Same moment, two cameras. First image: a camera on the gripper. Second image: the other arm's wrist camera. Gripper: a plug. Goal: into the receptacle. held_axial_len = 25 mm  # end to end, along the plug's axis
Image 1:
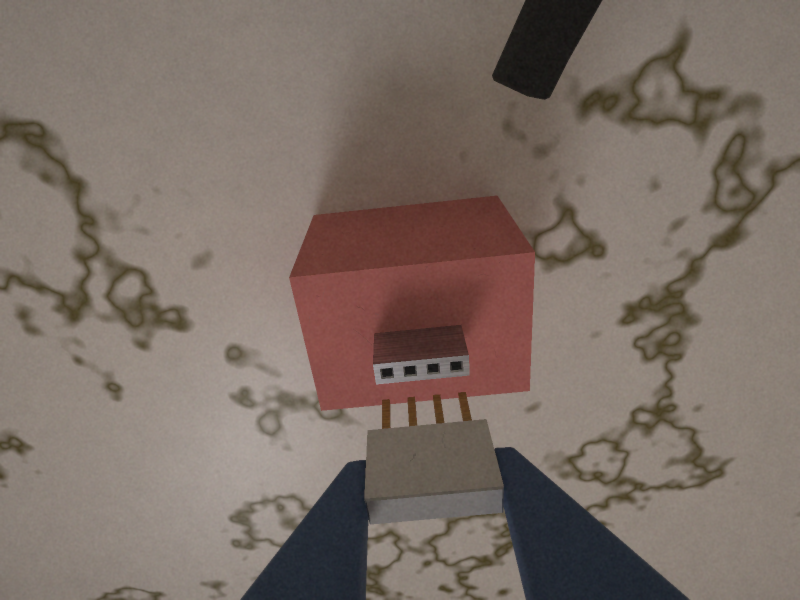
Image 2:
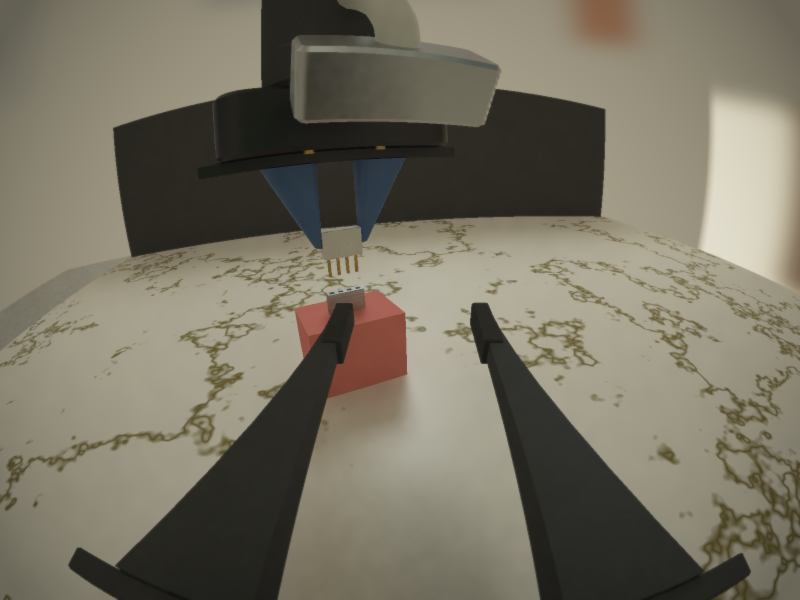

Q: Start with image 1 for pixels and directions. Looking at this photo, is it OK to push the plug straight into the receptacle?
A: Yes. It's lined up and straight, so guide it straight in.
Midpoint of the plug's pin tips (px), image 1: [424, 398]
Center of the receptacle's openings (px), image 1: [421, 370]
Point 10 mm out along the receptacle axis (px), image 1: [424, 400]
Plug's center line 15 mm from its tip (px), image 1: [430, 456]
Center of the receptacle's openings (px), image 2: [345, 290]
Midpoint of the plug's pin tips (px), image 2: [343, 273]
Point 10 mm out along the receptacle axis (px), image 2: [343, 273]
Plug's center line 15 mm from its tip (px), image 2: [341, 247]
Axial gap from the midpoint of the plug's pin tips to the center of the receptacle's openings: 9.7 mm
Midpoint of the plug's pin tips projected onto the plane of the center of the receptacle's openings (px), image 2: [345, 290]
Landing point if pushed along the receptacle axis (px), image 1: [421, 369]
